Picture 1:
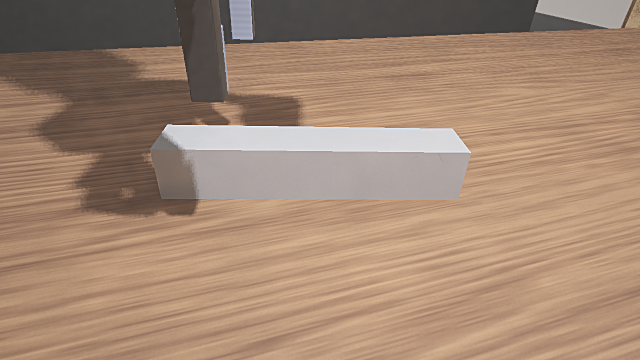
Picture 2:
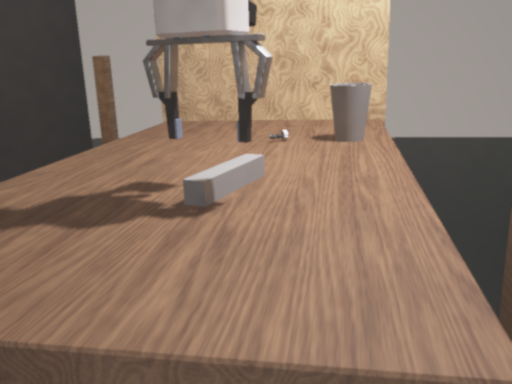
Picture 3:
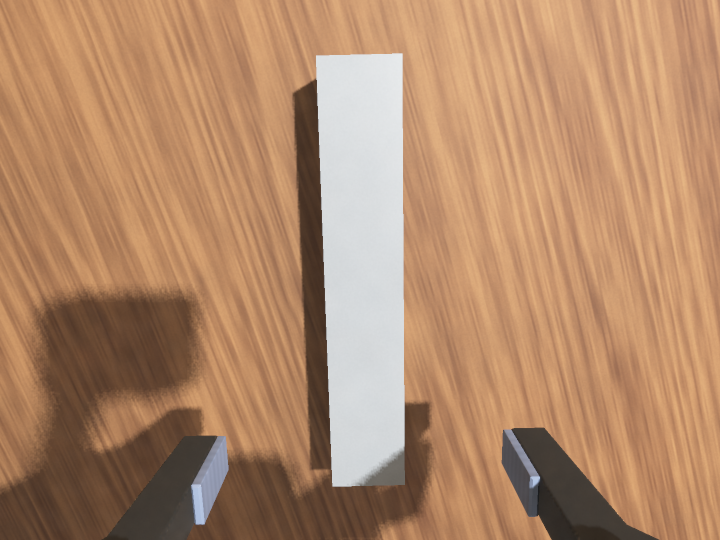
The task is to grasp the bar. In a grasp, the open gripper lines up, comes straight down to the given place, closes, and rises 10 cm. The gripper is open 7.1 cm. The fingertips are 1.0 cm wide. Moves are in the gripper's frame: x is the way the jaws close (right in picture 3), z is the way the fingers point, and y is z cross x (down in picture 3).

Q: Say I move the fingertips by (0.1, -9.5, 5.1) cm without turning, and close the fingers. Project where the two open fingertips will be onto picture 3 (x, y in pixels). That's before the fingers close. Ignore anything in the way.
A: (250, 97) and (468, 92)

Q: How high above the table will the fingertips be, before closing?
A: 0.9 cm

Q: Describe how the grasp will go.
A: It's held firmly, and lifts cleanly.

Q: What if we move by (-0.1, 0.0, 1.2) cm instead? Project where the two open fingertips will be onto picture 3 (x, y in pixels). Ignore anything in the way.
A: (236, 429) and (485, 423)

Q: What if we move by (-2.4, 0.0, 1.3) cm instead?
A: (154, 429) and (403, 423)
